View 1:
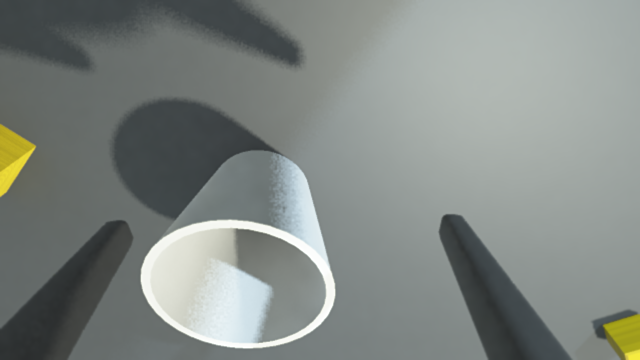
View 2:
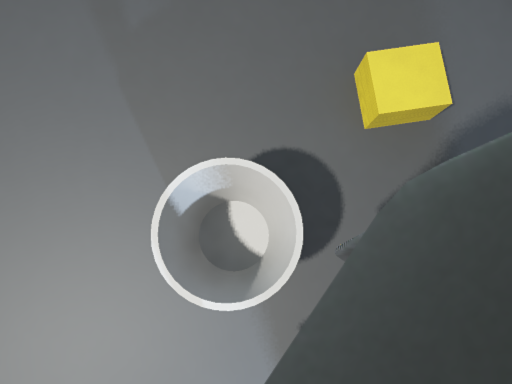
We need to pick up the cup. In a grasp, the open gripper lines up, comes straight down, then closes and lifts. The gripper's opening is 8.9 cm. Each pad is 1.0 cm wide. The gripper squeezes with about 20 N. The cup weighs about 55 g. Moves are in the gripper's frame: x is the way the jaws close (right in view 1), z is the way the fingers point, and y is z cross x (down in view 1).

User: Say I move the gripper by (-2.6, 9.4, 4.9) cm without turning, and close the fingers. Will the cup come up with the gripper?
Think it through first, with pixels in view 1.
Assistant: Open fingertips: (174, 301) and (337, 297)
Their height above the table: 4.3 cm
Way in: clear.
The fingers overlap it by 2.9 cm from their tips.
They only catch its edge, so the first finger pushes it aside.
Answer: No.

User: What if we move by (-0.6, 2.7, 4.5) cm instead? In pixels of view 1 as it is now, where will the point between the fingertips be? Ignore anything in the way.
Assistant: (284, 205)

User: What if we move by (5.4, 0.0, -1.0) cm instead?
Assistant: (485, 248)

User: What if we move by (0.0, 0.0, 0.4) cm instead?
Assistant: (286, 218)

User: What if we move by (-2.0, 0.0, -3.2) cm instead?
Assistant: (182, 330)
